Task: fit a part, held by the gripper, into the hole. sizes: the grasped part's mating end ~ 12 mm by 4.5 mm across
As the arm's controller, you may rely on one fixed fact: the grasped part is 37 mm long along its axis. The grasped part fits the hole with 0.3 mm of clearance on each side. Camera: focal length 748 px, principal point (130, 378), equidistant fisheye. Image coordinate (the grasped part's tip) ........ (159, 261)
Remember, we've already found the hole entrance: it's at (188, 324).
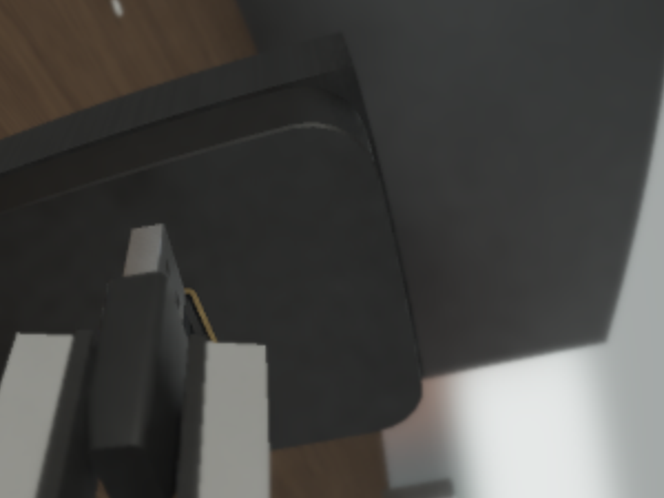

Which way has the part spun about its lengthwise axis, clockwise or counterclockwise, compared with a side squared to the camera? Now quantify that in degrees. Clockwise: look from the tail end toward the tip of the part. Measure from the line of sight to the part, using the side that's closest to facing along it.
counterclockwise, 21 deg

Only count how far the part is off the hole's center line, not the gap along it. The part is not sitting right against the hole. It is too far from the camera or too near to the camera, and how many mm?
Too near to the camera, by 20.3 mm.

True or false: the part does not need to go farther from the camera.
False

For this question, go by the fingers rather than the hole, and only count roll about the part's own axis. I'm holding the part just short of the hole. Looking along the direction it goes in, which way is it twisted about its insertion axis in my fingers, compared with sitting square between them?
Counterclockwise

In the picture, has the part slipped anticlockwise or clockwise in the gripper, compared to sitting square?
anticlockwise

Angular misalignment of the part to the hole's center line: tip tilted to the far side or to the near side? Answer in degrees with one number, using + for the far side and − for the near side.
0

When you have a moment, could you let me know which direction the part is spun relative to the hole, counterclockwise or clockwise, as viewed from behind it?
Clockwise

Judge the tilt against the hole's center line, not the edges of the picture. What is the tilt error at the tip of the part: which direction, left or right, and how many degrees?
Left, 2°

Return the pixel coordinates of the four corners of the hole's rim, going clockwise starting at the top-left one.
(159, 298), (189, 291), (215, 349), (186, 355)

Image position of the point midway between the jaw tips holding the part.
(142, 394)

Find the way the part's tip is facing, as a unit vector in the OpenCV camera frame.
[0.11, -0.71, 0.70]

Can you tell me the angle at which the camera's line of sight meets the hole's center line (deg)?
41 deg

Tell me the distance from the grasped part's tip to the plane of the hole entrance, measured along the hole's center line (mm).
11.7 mm

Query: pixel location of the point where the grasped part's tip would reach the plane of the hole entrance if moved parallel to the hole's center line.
(167, 215)
